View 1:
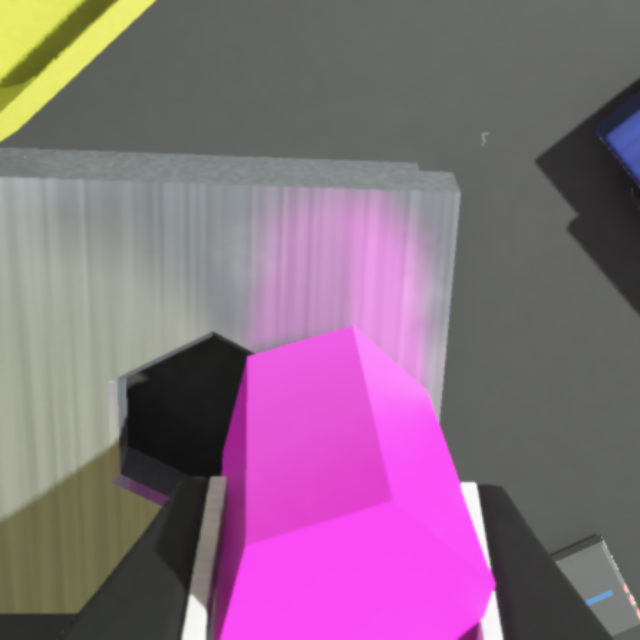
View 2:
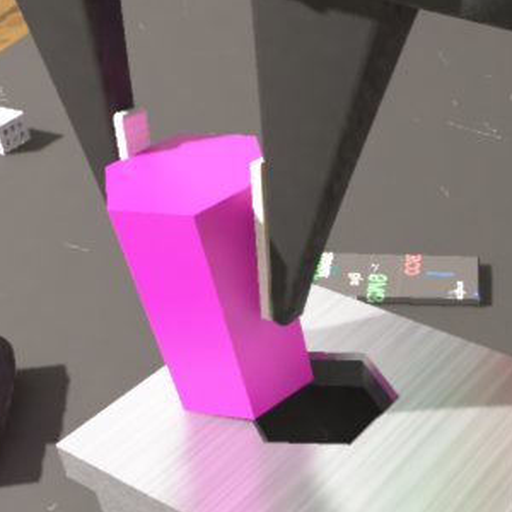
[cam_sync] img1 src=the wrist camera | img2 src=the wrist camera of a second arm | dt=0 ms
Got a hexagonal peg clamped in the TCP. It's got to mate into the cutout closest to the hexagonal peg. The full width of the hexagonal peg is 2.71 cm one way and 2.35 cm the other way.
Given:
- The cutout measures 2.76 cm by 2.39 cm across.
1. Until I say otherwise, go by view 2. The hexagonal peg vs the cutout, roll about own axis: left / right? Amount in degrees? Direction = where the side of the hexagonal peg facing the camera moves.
Left, 12°

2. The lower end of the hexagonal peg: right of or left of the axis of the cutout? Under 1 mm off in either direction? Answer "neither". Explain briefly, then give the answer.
Leading end at (244, 371), cutout at (317, 395)
Gap along the axis ≈ 1.4 mm
Pushed straight in, it lands at (245, 377)
Its miss has a component of 69.2 px left
Scale that way ≈ 5.54 px/mm
Offset = 69.2 / 5.54 = 12.5 mm
Answer: Left

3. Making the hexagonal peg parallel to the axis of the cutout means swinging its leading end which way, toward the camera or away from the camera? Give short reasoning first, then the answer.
If it were straight, the hexagonal peg would be seen about 53° from end-on
It's seen about 52° from end-on
Its rear end leans 53 - 52 = 1° toward the camera, so its leading end points away from the camera
Answer: Toward

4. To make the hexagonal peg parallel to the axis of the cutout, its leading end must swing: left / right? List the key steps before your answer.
Leading end at (244, 371)
30 mm back along its center line: (201, 228)
If it were straight, that would be at (219, 223)
The difference has a component of 17.7 px left
At about 6.37 px/mm, that's 17.7 / 6.37 = 2.8 mm
Its rear end leans asin(2.8 / 30) = 5° that way, so its leading end points right
Answer: Left

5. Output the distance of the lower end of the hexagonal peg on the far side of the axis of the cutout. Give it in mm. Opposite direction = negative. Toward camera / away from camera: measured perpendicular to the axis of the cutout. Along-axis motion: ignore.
+7.9
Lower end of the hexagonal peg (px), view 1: (325, 421)
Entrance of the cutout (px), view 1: (212, 434)
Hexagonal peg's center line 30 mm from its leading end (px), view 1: (345, 563)
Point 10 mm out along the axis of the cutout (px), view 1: (205, 481)
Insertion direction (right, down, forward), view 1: [-0.09, -0.36, 0.93]
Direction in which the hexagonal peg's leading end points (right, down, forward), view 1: [-0.14, -0.28, 0.95]
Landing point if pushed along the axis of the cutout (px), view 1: (325, 415)
